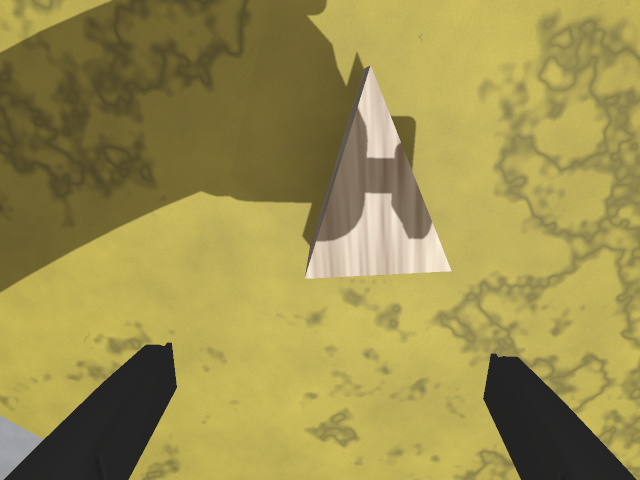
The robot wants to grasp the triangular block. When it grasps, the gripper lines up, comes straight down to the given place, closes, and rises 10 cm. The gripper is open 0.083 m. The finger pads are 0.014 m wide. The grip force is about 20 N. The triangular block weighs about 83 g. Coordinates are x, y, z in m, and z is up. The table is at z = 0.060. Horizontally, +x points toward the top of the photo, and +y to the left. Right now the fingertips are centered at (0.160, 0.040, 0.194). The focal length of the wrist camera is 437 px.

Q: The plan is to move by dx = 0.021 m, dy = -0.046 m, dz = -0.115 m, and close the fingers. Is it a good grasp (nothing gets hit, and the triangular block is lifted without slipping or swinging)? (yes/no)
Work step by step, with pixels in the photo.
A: Open fingertips: (341, 192) and (510, 195)
Their height above the table: 0.020 m
Way in: a finger hits the triangular block at (341, 189).
Answer: no
